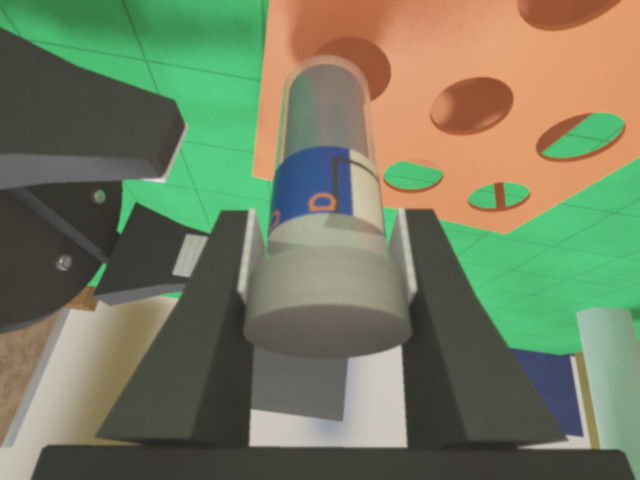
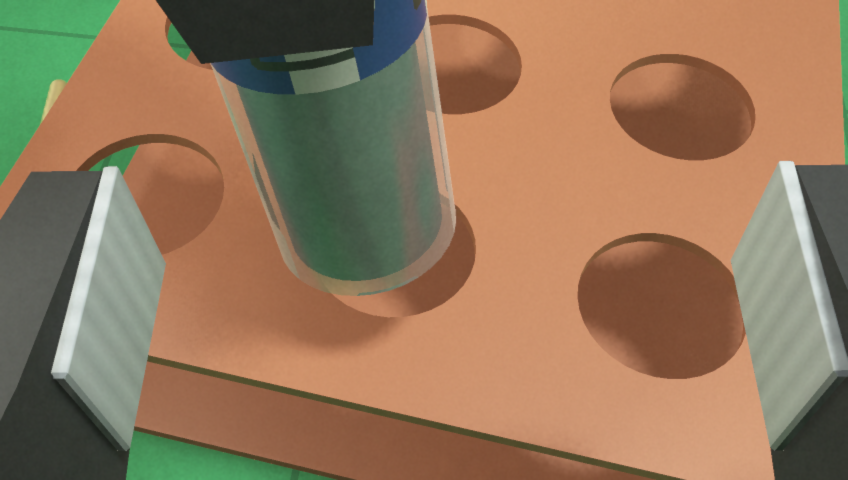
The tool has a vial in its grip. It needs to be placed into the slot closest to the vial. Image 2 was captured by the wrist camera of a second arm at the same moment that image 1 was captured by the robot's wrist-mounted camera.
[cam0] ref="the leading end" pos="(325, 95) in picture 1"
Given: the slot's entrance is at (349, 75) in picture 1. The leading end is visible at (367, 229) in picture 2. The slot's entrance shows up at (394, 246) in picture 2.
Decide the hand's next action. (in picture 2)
Tilt the vial's back end 8° right and 7° towards the camera, pivoting on its leading end. Move the vial 3.9 mm right and 6.1 mm away from the camera. Then push it straight in.
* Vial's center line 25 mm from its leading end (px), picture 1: (325, 154)
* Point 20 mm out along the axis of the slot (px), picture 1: (344, 122)
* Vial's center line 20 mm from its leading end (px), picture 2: (341, 125)
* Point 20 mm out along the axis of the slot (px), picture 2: (393, 166)
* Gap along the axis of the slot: 13.5 mm
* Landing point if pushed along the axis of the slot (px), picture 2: (370, 279)
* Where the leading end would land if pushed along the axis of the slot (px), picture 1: (330, 63)

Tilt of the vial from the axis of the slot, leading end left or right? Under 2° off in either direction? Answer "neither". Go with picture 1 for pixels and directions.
Left

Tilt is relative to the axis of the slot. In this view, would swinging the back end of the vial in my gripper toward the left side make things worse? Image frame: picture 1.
No

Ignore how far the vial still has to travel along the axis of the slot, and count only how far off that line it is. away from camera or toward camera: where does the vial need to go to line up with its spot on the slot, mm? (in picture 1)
away from camera, 3.1 mm

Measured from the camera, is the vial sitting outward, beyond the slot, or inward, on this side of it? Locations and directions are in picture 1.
Inward
